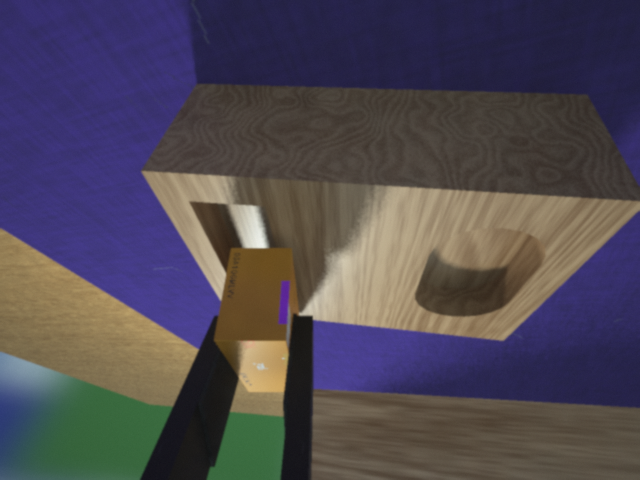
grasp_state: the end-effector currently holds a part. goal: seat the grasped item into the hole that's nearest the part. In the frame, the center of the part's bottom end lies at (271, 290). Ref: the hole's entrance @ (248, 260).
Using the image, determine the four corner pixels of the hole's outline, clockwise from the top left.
(188, 201), (265, 206), (290, 301), (237, 296)

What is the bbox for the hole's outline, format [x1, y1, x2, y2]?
[188, 201, 290, 301]

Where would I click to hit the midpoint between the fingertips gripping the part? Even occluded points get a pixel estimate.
(266, 341)

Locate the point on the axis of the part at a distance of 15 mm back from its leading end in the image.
(267, 331)

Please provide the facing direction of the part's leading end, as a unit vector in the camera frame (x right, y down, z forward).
[0.00, -0.80, 0.60]

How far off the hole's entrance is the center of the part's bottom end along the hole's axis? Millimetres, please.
3.0 mm

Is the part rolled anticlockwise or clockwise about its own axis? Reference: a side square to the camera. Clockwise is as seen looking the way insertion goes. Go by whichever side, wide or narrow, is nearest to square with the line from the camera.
Anticlockwise

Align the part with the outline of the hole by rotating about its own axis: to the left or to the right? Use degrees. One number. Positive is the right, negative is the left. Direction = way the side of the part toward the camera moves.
-2.8

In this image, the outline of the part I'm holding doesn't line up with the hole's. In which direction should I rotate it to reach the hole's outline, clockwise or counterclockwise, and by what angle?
Counterclockwise, 2.8°.

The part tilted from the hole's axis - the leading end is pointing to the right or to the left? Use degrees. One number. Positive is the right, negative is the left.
-7.4

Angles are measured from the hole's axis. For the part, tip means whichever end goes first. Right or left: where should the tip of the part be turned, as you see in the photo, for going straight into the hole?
right

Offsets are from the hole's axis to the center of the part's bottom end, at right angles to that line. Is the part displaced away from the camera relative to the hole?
Yes

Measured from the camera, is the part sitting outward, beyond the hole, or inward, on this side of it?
Outward

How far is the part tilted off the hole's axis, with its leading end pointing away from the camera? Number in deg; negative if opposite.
2.6

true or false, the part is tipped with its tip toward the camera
false

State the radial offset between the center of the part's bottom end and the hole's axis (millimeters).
14.6 mm
